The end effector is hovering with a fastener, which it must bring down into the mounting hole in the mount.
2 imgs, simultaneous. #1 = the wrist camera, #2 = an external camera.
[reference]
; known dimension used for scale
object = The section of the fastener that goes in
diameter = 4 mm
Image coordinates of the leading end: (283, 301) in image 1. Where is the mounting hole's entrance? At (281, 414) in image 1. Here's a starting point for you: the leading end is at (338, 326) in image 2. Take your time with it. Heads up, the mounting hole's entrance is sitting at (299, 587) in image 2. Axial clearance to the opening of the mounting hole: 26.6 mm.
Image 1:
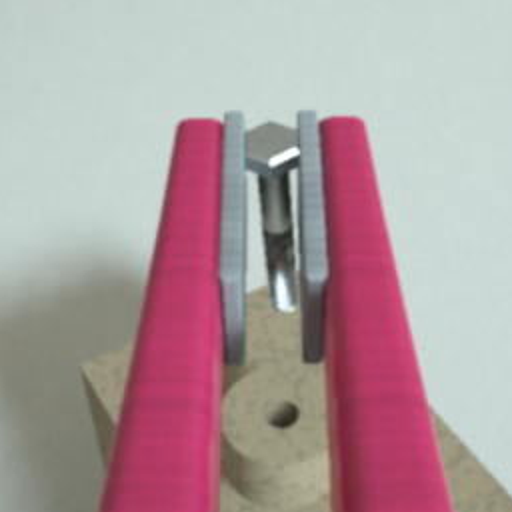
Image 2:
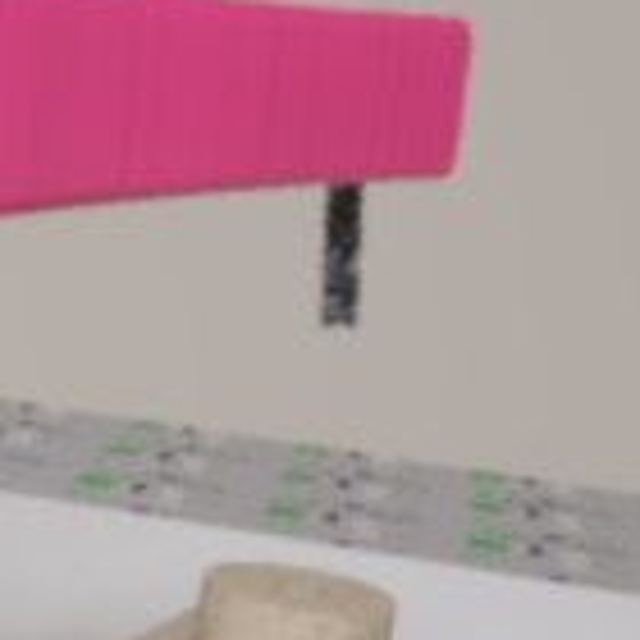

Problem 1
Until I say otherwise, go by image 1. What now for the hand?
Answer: Tilt the fastener's tail end 3° right and 6° away from the camera, pivoting on its leading end. Then slide it straight in.
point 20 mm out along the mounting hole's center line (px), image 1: (281, 330)
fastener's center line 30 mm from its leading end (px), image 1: (270, 142)
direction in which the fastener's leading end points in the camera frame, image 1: [0.07, 0.73, 0.68]
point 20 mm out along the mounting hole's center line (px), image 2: (329, 392)
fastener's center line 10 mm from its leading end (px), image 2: (343, 224)
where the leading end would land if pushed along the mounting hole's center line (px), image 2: (297, 588)
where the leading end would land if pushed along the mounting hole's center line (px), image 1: (283, 416)
